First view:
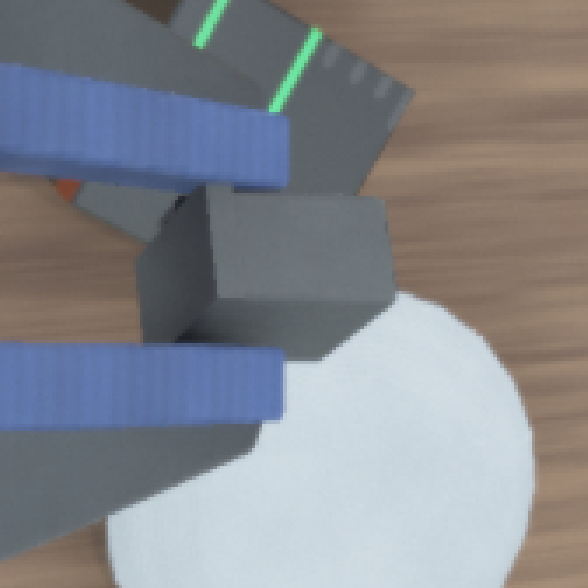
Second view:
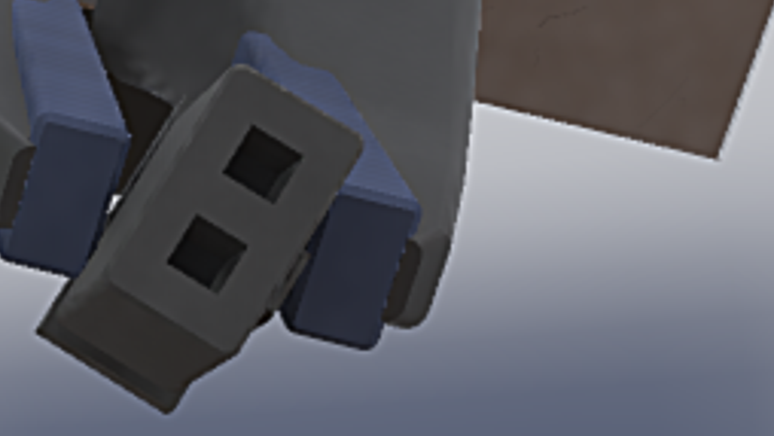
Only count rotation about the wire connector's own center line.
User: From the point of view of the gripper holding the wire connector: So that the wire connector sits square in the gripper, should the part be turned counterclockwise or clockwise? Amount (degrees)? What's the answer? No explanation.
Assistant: Clockwise, 19 degrees
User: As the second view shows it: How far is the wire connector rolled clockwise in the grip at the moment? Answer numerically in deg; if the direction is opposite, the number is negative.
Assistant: 19
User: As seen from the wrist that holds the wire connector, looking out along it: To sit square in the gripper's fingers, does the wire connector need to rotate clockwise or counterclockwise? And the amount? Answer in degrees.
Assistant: Clockwise, 19 degrees
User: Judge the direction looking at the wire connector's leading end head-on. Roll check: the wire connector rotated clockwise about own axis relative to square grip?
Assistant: Yes
